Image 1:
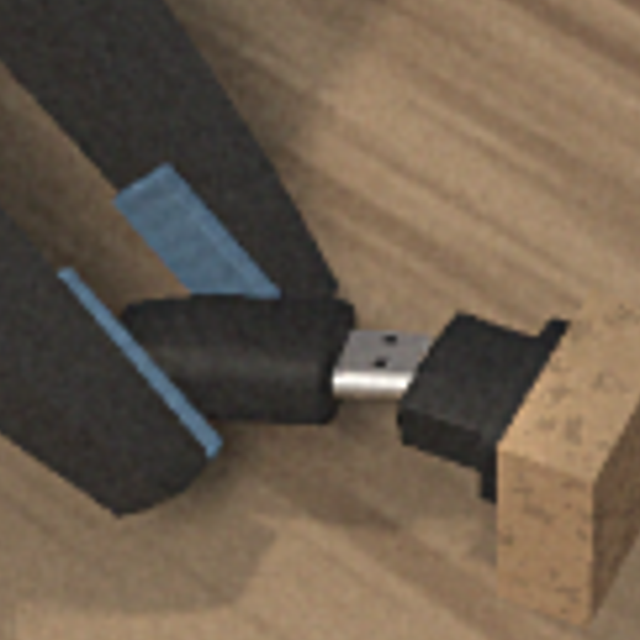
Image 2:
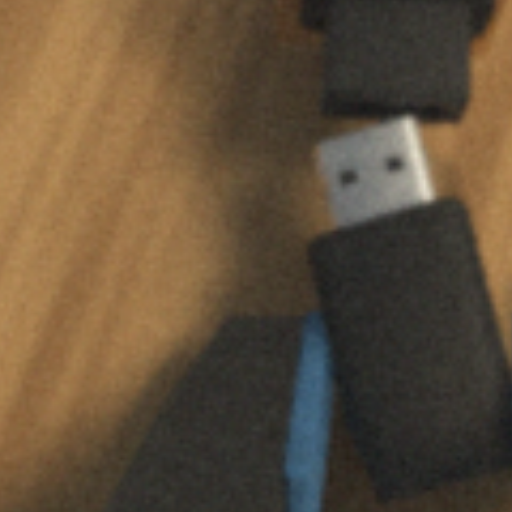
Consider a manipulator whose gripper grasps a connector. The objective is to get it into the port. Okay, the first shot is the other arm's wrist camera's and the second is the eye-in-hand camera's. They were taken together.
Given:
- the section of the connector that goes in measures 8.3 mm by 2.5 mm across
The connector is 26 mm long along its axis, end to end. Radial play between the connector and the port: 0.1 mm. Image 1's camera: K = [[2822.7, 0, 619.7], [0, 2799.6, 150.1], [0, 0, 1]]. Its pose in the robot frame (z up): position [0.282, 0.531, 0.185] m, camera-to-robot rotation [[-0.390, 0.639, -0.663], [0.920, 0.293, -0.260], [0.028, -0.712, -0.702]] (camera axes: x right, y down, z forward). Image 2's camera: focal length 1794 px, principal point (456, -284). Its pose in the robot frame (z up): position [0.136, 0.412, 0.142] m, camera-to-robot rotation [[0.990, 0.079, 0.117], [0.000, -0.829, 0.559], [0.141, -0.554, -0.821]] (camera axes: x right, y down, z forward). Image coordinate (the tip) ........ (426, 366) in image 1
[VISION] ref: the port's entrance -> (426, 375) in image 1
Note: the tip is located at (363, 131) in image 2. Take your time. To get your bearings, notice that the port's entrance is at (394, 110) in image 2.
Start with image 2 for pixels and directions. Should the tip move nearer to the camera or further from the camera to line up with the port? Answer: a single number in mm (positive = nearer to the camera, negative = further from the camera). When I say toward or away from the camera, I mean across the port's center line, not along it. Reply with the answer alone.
1.4

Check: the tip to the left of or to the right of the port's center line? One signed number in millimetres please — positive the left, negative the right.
2.3

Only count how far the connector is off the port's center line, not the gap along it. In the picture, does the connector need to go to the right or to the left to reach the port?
It needs to go to the right.

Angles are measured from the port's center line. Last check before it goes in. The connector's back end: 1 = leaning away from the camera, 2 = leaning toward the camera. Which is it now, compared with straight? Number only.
1

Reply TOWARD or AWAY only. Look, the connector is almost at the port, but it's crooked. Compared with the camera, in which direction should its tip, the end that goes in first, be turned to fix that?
AWAY

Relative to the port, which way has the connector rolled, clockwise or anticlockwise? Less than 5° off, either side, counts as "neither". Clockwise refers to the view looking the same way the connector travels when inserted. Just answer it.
Anticlockwise
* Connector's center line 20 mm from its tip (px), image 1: (187, 355)
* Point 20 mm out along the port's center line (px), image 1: (206, 299)
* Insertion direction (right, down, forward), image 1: [0.92, 0.29, -0.26]
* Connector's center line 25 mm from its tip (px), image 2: (447, 474)
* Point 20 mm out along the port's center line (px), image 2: (389, 383)
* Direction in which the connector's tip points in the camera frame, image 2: [-0.26, -0.87, 0.43]
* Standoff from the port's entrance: 1.1 mm
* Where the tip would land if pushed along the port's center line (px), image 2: (364, 117)
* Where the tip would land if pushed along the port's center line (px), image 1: (438, 370)
